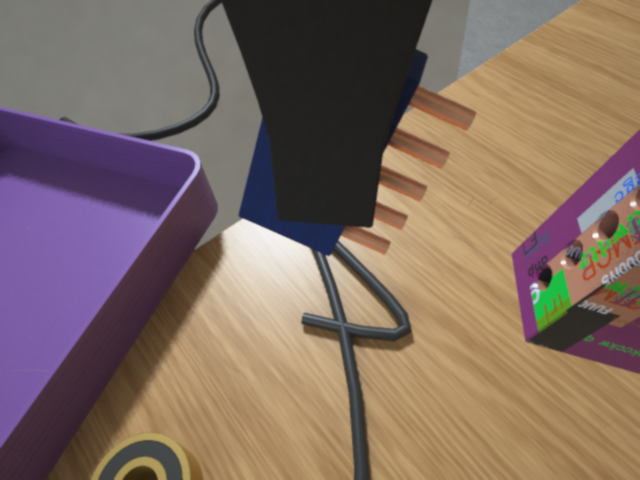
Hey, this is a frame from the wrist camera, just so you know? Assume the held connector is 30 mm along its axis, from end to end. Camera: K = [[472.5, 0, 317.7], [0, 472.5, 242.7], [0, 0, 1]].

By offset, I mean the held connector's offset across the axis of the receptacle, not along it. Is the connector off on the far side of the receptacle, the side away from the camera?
Yes
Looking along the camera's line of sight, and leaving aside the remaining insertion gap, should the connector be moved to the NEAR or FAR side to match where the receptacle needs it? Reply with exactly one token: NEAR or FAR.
NEAR
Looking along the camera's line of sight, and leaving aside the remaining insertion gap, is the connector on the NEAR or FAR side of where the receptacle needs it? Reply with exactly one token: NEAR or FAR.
FAR
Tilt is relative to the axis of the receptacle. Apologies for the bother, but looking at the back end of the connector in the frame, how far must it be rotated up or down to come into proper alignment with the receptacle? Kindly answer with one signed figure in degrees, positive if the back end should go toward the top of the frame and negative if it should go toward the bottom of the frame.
-6°
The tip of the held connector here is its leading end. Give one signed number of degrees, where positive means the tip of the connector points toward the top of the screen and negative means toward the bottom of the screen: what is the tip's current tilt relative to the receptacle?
-6
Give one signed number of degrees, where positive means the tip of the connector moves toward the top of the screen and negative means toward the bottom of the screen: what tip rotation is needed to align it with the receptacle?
6
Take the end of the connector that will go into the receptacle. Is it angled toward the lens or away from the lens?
Toward the lens
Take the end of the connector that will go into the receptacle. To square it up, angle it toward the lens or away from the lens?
Away from the lens
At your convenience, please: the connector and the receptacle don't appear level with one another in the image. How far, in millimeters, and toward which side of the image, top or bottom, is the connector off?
Toward the bottom, 4.0 mm
